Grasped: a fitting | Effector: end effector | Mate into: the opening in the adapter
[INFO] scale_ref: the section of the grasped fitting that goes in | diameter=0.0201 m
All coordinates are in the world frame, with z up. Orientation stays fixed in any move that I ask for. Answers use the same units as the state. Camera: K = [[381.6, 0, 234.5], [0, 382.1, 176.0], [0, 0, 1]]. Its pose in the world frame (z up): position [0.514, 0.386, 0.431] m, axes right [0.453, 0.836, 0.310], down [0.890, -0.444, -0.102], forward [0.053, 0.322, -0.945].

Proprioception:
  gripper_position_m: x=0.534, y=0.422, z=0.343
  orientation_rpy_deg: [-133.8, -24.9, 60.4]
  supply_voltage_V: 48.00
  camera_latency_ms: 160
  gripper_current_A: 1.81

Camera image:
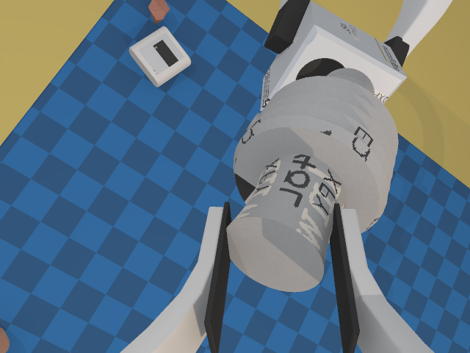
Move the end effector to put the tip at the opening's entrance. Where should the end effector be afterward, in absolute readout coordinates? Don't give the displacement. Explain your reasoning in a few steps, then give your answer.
Now at x=0.534, y=0.422, z=0.343
Move by x=-0.008, y=0.009, z=-0.027
x: 0.534 - 0.008 = 0.526
y: 0.422 + 0.009 = 0.431
z: 0.343 - 0.027 = 0.316
Final answer: x=0.526, y=0.431, z=0.316
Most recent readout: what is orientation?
[-133.8, -24.9, 60.4]
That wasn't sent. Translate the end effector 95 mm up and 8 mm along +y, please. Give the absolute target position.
x=0.534, y=0.430, z=0.438
